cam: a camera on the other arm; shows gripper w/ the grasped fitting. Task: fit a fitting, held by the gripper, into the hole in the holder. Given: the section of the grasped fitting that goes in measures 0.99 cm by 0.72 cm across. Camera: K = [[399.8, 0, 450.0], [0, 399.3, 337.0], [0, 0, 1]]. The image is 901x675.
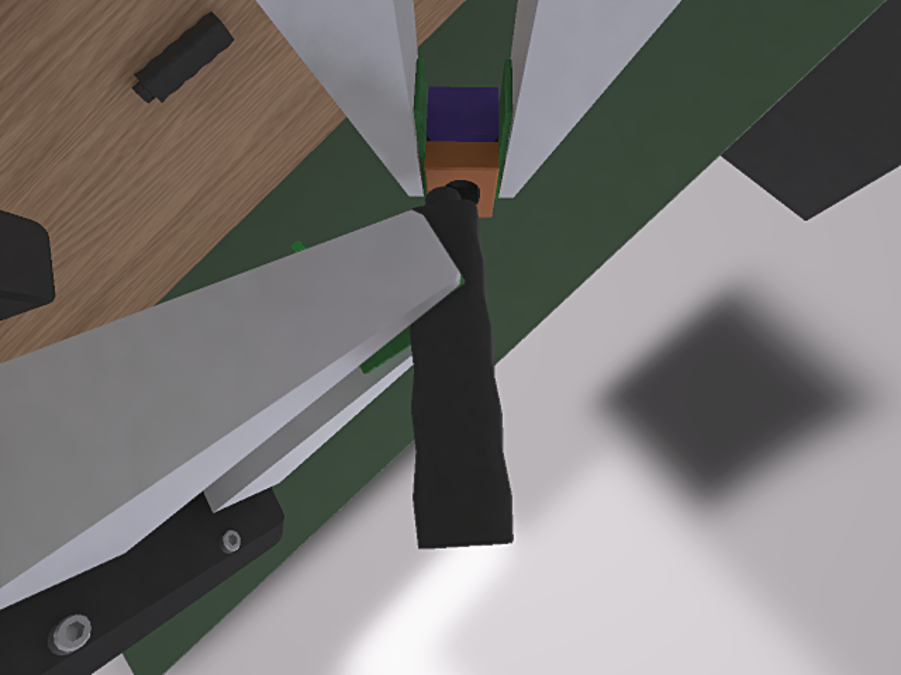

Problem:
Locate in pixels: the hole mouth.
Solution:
x=461, y=195
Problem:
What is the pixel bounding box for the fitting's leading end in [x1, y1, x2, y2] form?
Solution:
[425, 186, 461, 219]
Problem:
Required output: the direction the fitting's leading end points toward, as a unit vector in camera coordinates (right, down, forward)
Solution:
[-0.06, -0.90, 0.42]
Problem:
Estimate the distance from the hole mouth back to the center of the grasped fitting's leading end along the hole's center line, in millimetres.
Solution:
10.4 mm
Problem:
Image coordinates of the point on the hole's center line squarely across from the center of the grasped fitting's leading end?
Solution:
x=460, y=234
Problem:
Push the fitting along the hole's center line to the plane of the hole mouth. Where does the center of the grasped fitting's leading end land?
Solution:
x=445, y=160
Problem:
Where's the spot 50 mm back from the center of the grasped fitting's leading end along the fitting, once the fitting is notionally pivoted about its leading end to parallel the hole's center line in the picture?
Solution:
x=434, y=464
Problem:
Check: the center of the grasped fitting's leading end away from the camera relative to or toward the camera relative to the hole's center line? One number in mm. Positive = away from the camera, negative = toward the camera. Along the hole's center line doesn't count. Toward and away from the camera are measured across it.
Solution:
-11.7
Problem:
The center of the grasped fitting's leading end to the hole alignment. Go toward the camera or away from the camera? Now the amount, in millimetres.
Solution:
Away, 11.7 mm
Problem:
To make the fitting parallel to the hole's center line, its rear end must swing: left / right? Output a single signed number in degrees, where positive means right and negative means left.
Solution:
-5
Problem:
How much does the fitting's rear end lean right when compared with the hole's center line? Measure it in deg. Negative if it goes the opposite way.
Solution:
+5
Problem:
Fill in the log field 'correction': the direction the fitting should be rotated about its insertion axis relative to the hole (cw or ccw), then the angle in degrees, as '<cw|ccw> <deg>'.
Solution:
cw 9
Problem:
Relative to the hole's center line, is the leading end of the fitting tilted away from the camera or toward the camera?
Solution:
Away
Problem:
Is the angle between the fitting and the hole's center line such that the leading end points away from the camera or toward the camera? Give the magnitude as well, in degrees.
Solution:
Away, 10 deg
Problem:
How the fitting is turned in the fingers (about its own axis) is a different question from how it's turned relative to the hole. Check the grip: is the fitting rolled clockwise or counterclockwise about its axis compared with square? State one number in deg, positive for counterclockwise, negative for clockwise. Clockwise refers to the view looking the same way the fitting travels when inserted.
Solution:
-2
